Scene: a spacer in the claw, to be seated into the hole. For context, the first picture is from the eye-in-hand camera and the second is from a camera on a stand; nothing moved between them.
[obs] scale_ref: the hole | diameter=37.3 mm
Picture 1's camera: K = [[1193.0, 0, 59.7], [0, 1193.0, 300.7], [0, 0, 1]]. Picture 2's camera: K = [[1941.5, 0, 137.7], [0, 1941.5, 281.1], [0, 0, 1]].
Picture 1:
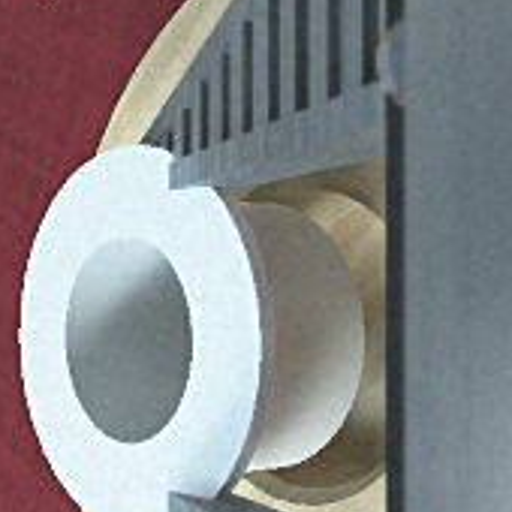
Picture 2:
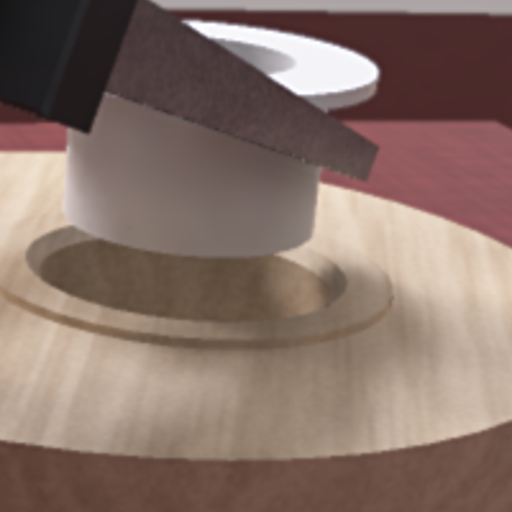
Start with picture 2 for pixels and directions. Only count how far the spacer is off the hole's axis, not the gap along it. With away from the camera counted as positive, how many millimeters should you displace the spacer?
1 mm
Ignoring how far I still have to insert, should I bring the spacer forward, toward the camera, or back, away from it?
I should bring it back.
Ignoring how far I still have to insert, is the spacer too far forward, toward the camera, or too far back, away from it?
It's too far forward.
